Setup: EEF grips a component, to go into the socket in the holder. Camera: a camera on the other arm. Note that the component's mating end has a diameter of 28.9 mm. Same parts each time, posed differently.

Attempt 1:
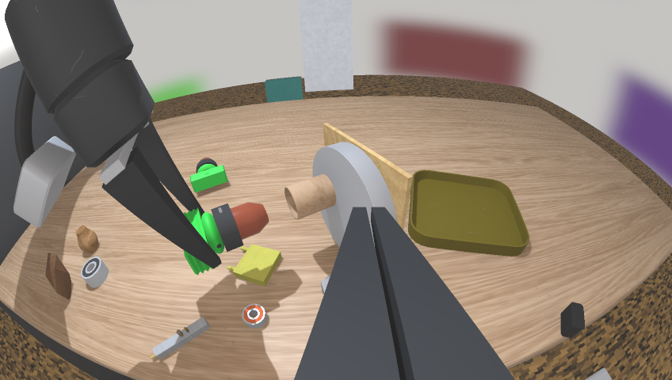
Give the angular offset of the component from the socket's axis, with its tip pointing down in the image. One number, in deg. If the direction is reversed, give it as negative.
-0.8
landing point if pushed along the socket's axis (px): (291, 203)
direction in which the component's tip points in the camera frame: [0.83, -0.32, 0.45]

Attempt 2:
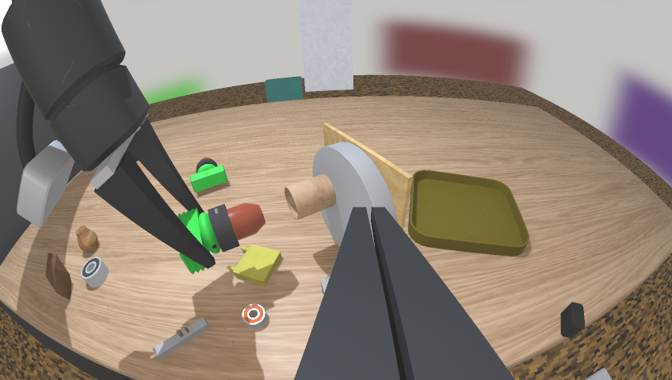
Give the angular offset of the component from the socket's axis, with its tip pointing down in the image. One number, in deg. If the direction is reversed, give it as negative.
0.0
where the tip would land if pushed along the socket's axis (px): (291, 203)
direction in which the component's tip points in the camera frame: [0.86, -0.32, 0.39]

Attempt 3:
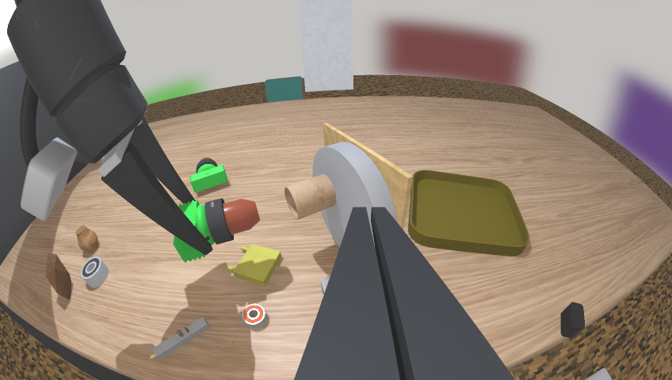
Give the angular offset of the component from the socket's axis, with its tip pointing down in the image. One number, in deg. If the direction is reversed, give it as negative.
+4.6
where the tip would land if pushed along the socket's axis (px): (288, 199)
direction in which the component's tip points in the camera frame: [0.92, -0.25, 0.30]

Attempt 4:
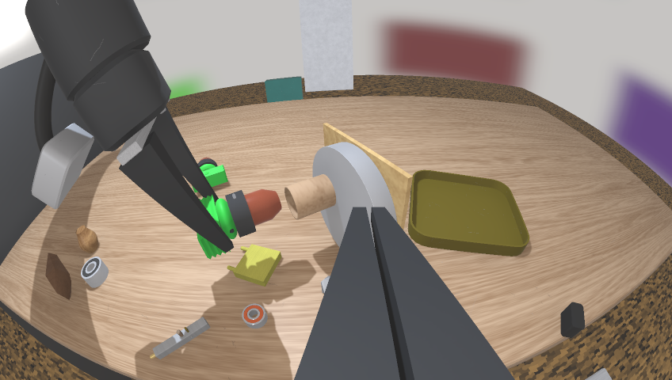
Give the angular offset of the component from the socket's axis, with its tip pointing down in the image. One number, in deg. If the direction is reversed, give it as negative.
0.0
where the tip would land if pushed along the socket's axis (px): (288, 196)
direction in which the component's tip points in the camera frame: [0.86, -0.32, 0.39]

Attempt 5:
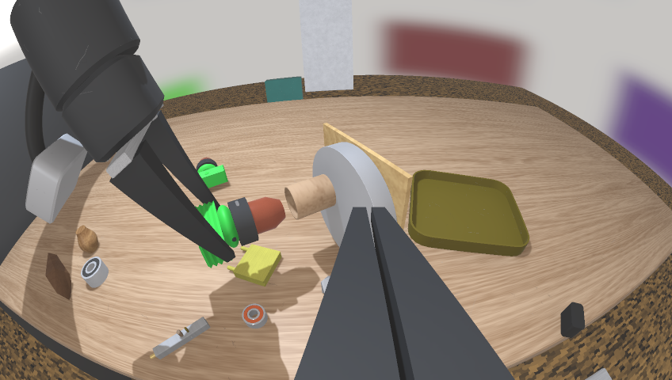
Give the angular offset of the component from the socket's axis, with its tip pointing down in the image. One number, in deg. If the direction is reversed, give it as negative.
+1.8
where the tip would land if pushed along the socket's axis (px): (292, 204)
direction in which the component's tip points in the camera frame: [0.86, -0.28, 0.43]

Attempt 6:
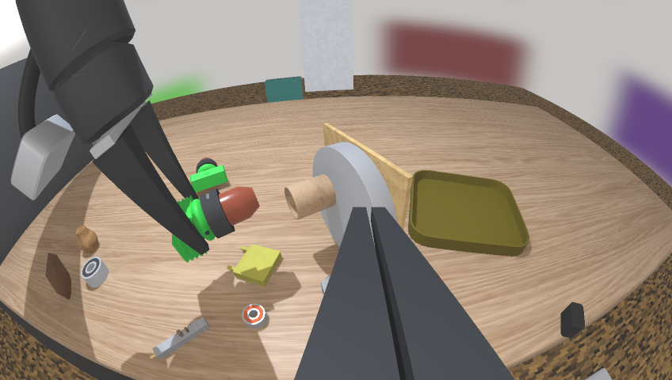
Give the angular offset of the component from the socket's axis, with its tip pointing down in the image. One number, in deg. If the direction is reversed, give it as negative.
-4.0
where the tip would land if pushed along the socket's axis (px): (287, 186)
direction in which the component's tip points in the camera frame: [0.87, -0.39, 0.32]

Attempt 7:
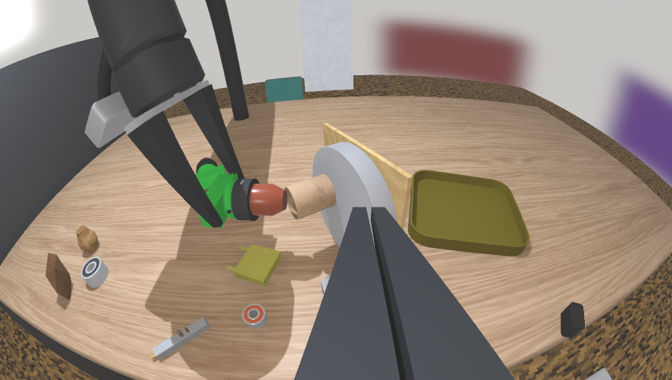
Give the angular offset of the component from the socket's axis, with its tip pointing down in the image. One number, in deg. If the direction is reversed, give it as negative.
+20.0
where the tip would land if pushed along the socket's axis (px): (290, 198)
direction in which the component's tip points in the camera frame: [1.00, 0.01, -0.04]

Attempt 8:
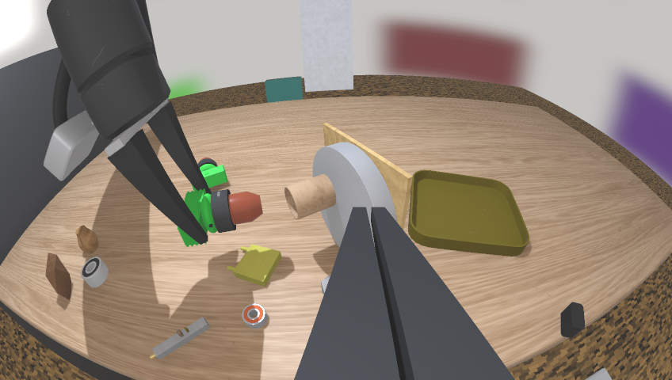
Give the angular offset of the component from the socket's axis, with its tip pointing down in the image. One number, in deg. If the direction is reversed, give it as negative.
+9.5
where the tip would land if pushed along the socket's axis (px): (285, 195)
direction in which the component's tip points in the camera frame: [0.95, -0.17, 0.27]
